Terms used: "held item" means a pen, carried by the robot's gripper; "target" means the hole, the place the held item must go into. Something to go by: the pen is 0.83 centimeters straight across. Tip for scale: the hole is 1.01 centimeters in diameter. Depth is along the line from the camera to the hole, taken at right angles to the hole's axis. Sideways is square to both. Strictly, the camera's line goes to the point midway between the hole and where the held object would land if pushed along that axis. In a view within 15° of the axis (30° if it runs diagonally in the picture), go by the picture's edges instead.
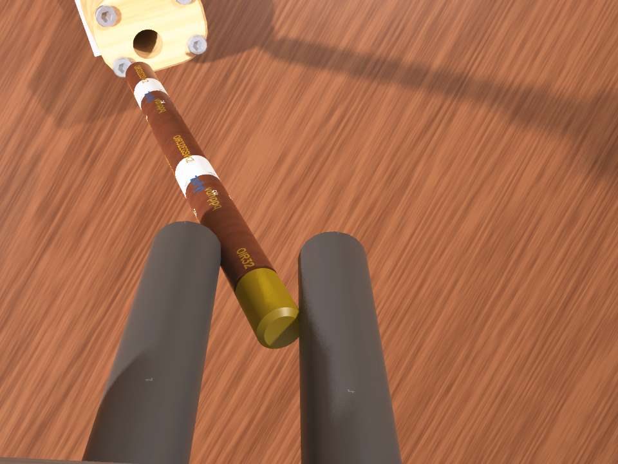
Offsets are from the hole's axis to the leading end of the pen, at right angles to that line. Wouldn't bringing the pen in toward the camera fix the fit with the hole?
No
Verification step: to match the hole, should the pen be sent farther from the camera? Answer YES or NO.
YES
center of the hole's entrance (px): [148, 44]
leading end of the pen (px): [132, 62]
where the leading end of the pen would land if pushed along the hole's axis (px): [121, 43]
